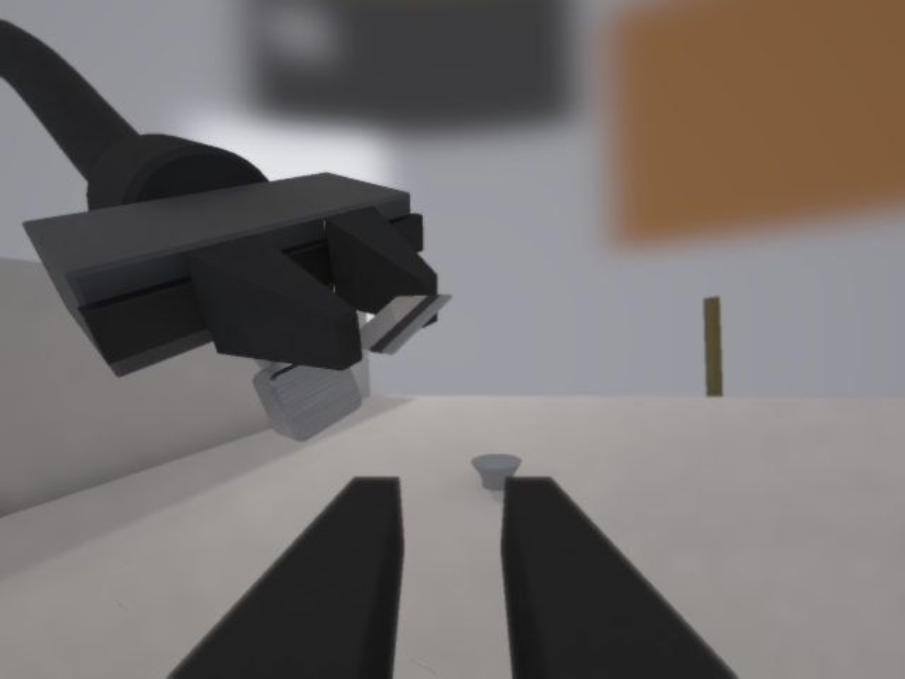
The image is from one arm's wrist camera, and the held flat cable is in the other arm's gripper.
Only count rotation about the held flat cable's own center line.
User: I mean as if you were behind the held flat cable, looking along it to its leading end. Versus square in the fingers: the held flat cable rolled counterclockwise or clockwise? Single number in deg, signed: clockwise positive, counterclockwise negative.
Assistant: 15

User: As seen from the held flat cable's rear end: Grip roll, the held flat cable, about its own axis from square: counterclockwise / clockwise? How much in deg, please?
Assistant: clockwise, 15 deg
